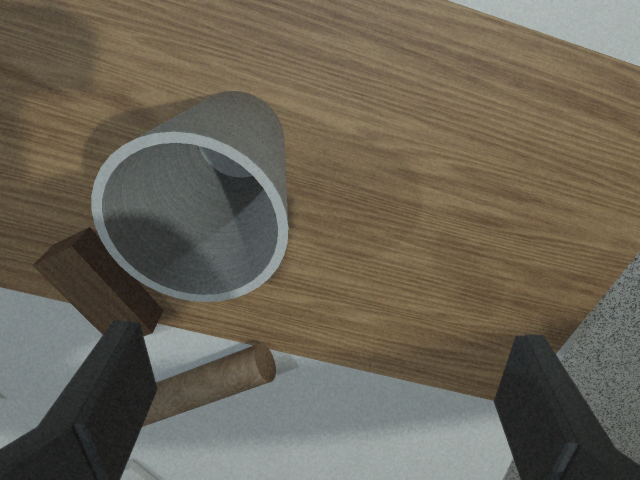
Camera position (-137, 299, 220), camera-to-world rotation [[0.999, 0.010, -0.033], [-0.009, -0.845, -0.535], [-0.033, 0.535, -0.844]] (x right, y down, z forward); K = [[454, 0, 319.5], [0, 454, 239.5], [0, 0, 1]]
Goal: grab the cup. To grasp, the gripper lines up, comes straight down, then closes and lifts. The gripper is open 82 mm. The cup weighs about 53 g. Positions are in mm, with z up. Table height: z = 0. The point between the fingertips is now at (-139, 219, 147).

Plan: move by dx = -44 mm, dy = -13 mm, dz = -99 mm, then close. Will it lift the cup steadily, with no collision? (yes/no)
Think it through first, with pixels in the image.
Open fingertips: (135, 206) and (323, 211)
Their height above the table: 48 mm
Way in: clear.
The fingers overlap it by 40 mm from their tips.
Width at the pads: 62 mm
Once gripped, the pads press on it about 5° from head-on.
Weight: about 53 g
Center of mass: (220, 172), 16 mm horizontally from the middle of where it's gripped
The pads can hold that.
Answer: yes

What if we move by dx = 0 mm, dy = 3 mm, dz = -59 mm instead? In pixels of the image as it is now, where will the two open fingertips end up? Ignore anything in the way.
(208, 219) and (451, 226)

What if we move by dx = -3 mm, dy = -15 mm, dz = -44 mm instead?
(196, 287) and (443, 295)
